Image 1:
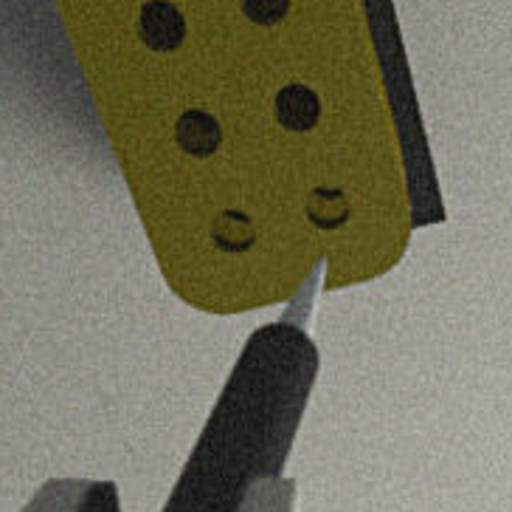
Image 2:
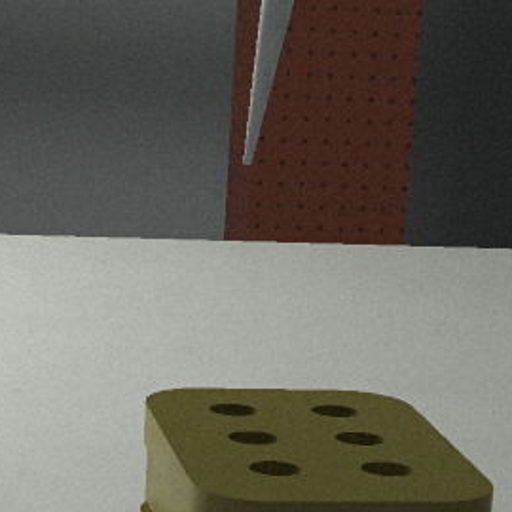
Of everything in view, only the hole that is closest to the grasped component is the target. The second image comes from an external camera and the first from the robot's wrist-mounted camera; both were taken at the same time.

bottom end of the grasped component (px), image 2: (247, 164)
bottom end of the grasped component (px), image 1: (322, 262)
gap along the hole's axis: 44.6 mm
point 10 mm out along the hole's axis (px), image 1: (327, 223)
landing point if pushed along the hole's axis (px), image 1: (325, 183)
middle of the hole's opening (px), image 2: (233, 409)
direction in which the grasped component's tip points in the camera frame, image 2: [-0.21, 0.94, 0.28]
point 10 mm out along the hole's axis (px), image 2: (236, 355)
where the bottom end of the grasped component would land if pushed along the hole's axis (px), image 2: (232, 416)
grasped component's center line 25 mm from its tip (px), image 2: (274, 18)
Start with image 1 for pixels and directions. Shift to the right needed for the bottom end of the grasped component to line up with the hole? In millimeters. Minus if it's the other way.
0.5
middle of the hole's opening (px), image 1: (327, 207)
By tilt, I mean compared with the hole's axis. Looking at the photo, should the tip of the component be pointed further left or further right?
It should be pointed further left.
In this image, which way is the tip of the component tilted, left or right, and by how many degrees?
Right, 7 degrees
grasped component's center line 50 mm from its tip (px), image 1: (265, 397)
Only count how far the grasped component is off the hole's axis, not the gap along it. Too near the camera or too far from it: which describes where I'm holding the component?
Too near the camera.
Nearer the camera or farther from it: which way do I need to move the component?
Farther from it.
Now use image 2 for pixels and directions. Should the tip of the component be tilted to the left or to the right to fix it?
The tip should be tilted to the right.
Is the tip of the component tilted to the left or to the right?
The tip is tilted to the left.
